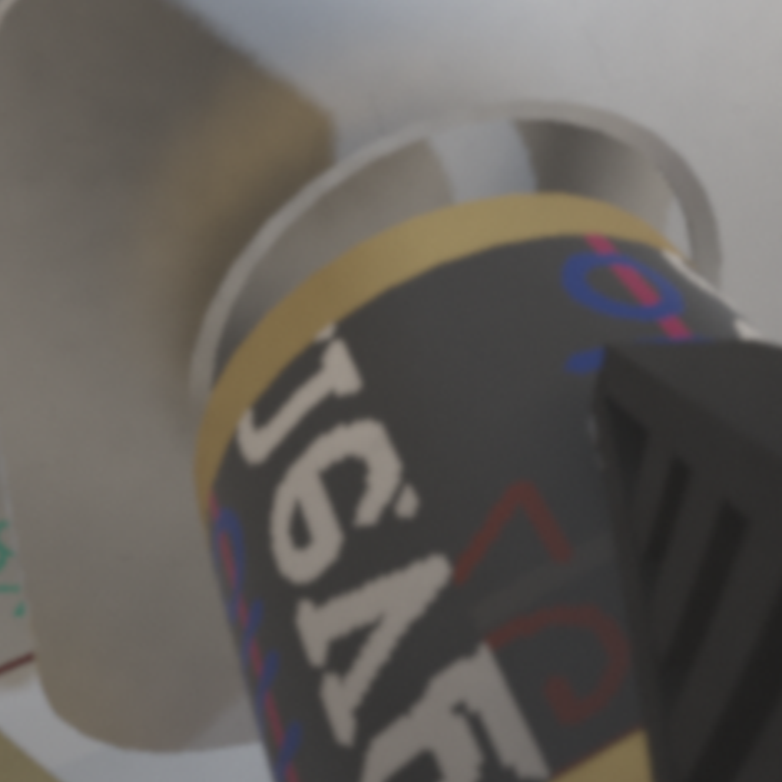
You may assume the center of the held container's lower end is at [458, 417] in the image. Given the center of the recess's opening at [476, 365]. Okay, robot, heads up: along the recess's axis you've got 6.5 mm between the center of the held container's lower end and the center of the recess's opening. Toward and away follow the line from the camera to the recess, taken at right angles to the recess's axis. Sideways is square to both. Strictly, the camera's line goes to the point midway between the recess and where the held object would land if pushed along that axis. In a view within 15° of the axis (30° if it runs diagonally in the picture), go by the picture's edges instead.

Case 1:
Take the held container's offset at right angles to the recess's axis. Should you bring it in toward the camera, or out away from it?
Out away from it
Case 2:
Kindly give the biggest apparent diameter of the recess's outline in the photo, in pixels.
526
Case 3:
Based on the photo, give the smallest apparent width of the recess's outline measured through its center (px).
372
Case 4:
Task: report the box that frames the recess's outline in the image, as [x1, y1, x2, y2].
[215, 126, 702, 546]
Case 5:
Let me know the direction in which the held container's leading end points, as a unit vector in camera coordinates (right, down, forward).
[-0.28, -0.48, 0.83]
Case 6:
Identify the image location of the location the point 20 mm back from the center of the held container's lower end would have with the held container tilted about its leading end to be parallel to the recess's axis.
[569, 613]
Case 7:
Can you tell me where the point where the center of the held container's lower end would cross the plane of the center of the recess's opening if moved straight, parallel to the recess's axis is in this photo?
[429, 366]
